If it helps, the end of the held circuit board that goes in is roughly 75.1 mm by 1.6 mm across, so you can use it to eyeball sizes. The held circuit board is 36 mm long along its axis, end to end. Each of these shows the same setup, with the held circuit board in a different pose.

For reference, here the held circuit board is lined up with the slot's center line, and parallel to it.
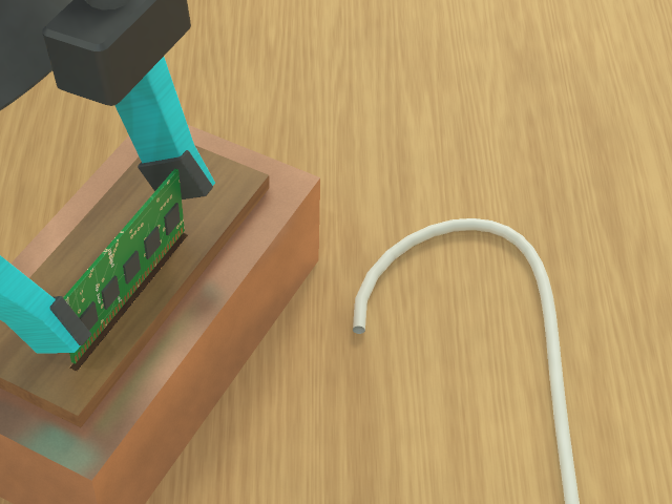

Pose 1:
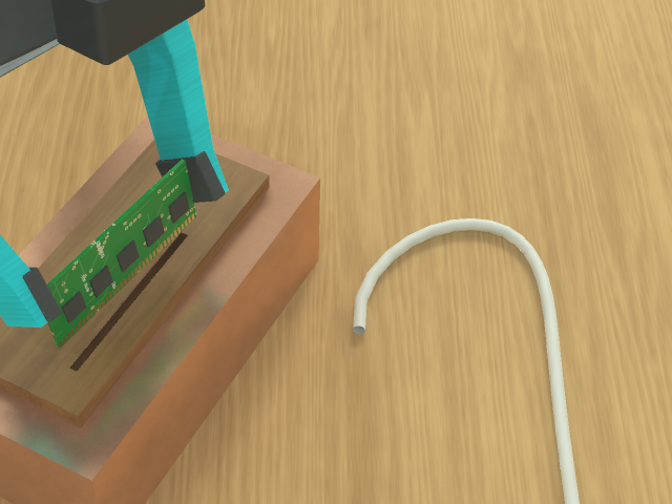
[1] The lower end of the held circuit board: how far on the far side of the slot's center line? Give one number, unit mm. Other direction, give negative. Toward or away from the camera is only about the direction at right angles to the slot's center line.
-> +0.1

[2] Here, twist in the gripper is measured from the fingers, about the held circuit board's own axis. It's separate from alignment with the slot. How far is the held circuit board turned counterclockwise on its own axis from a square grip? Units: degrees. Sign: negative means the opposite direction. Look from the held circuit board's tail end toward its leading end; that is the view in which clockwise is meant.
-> 0

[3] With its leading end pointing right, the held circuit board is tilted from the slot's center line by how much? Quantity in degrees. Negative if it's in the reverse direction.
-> +5

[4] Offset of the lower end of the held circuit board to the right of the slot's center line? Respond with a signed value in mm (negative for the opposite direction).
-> +0.4

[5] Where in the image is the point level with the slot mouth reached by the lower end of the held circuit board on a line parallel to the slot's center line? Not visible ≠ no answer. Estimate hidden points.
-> (132, 298)

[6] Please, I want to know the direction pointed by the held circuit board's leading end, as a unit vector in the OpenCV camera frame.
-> [0.03, 0.56, 0.83]

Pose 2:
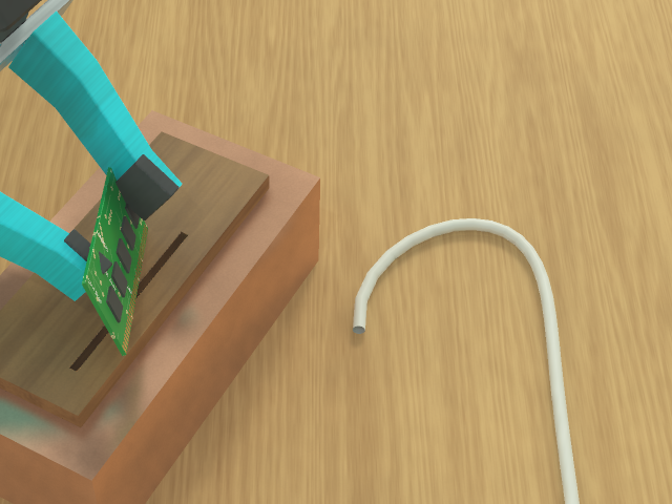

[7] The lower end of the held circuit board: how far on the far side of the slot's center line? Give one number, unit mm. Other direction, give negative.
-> -2.0

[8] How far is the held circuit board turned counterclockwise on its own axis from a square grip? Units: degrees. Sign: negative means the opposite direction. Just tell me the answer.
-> +30

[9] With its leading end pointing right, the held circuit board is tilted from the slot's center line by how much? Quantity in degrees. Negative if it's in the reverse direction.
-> +16

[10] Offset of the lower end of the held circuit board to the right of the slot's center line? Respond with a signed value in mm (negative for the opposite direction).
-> +2.4

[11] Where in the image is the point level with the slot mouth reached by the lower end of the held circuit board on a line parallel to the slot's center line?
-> (138, 301)

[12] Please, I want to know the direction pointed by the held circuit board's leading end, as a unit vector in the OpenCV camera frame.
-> [0.30, 0.75, 0.59]

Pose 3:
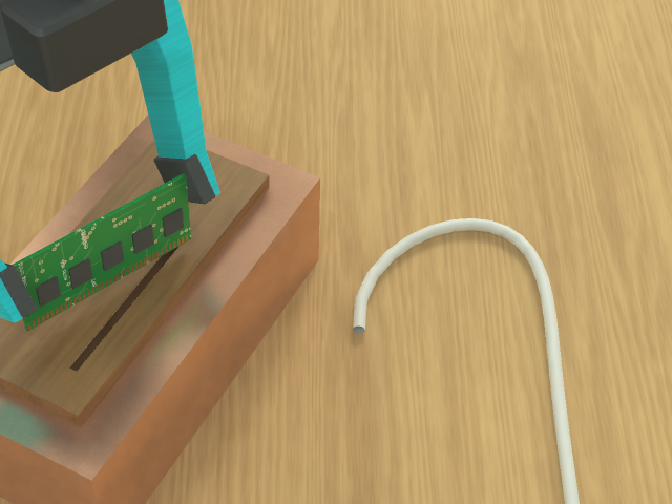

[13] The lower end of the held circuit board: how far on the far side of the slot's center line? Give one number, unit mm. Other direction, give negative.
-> +5.3

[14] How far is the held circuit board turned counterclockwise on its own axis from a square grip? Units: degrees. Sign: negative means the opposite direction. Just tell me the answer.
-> -3

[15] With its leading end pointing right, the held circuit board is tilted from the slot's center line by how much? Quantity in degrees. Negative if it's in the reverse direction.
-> -1

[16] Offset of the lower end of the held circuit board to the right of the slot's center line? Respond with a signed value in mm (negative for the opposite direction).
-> -6.6

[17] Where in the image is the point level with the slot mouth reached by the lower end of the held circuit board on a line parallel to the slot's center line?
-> (112, 290)

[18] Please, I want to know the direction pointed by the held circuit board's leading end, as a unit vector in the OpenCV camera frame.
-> [-0.03, 0.68, 0.73]

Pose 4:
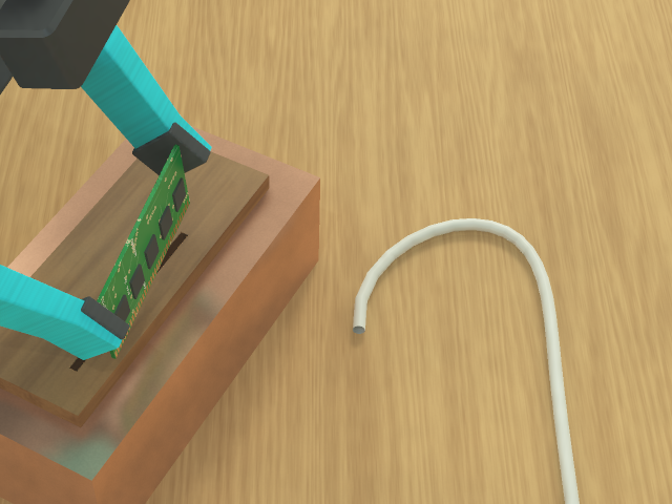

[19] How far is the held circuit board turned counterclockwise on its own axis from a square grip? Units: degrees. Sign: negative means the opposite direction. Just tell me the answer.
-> 0

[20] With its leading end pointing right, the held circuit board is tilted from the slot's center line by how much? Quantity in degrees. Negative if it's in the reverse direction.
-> +4

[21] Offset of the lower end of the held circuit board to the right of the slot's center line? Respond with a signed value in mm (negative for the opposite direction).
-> +9.2

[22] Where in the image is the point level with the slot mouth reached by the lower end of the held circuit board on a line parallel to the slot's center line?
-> (155, 297)

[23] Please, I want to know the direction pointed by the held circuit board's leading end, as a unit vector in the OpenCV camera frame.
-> [0.03, 0.59, 0.81]

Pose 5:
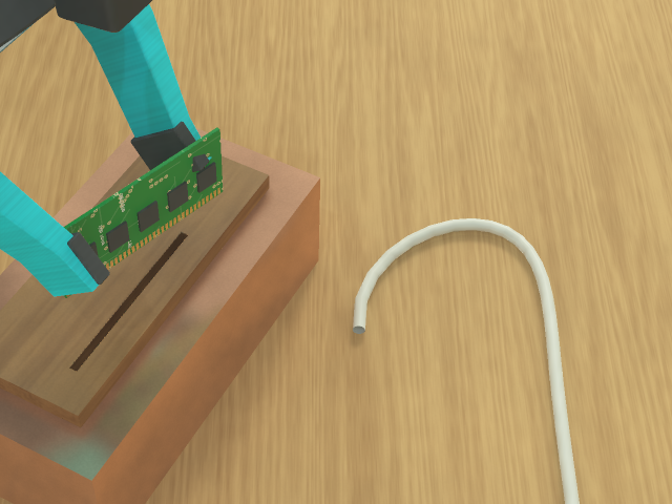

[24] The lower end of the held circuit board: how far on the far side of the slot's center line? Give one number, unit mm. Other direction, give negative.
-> +4.4

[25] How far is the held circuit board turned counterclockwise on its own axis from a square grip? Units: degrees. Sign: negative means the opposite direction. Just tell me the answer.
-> -18

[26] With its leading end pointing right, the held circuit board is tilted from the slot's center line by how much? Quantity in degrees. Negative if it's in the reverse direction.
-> 0

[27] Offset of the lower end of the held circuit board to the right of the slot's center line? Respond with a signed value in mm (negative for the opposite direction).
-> +8.5

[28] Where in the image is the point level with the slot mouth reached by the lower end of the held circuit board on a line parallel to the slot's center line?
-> (152, 286)

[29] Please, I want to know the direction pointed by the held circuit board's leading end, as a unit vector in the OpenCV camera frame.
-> [-0.04, 0.61, 0.79]
